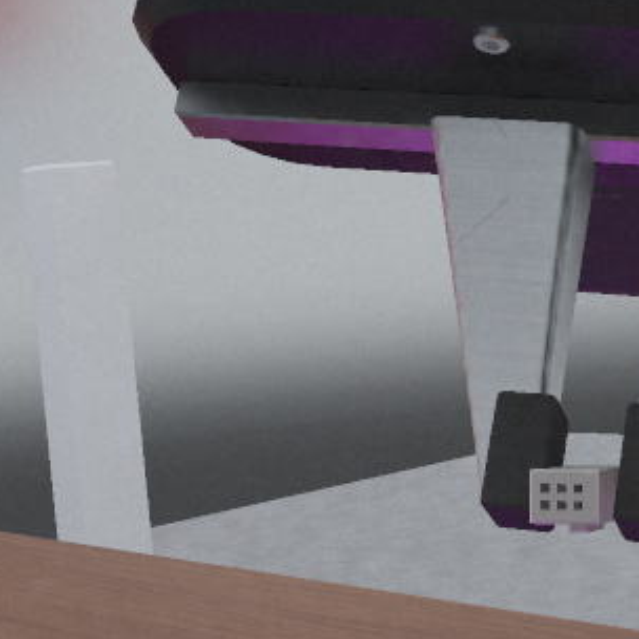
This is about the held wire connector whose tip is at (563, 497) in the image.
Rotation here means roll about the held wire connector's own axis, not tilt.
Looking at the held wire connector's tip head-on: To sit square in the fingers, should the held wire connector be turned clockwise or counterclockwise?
clockwise
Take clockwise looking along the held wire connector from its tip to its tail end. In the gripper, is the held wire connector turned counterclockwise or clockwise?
counterclockwise
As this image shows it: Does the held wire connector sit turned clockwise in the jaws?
no
